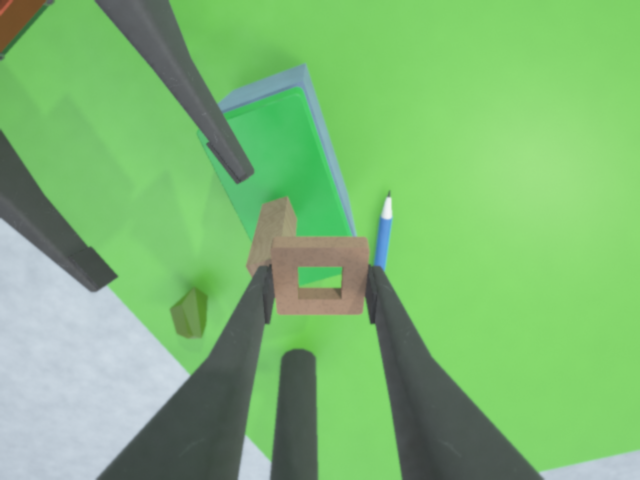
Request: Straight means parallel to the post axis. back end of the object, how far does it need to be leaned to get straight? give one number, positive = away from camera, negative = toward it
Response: -6°
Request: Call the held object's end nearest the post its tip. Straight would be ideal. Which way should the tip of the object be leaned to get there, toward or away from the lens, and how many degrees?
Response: Away from the lens, 6°
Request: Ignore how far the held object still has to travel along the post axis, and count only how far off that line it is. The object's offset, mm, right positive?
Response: 20.2 mm
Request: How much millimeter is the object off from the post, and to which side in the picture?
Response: 20.2 mm to the right
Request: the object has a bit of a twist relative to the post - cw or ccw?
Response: cw
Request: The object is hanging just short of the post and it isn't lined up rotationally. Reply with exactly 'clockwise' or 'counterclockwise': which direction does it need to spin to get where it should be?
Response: counterclockwise
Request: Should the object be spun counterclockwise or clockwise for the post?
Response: Counterclockwise
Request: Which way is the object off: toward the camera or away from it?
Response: Toward the camera, 9.5 mm.
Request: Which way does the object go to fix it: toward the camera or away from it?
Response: Away from the camera, 9.5 mm.
